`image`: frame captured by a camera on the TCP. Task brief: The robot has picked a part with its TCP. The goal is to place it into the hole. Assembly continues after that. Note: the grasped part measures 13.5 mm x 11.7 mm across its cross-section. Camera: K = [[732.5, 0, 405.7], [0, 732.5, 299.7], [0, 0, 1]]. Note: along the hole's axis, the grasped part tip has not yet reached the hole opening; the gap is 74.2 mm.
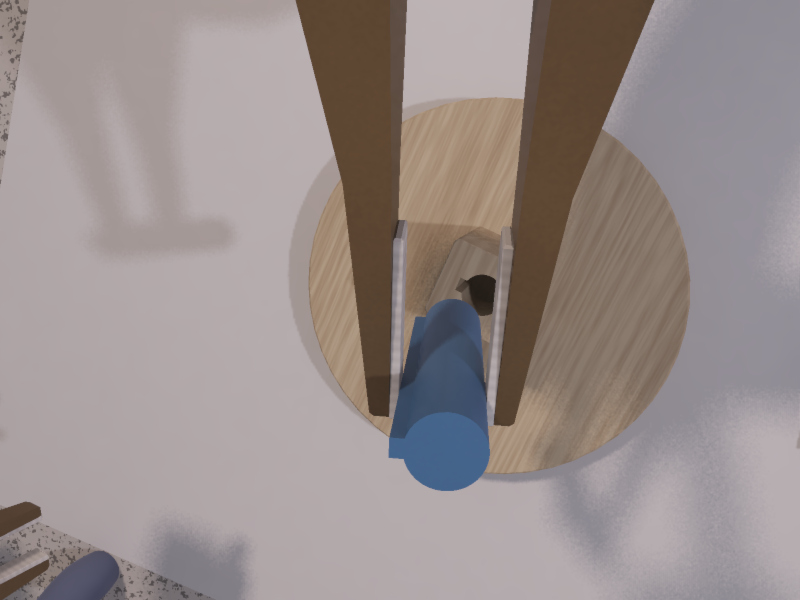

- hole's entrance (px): (482, 295)
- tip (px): (452, 325)
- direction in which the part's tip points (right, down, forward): [0.07, -0.27, 0.96]
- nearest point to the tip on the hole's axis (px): (435, 354)
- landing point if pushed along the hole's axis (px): (493, 275)
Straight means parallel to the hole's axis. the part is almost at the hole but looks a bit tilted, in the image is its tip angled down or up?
its tip is angled up.
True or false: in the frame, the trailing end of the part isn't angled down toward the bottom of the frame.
False
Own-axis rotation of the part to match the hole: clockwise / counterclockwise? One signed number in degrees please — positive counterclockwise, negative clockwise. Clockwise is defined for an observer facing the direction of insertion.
-19.9
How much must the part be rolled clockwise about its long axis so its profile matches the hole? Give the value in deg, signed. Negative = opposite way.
19.9
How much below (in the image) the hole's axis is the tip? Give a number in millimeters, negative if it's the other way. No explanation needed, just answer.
-6
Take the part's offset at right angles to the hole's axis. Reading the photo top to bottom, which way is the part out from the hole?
Toward the top
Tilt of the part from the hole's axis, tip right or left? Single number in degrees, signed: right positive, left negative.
-8.9
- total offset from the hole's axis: 7 mm
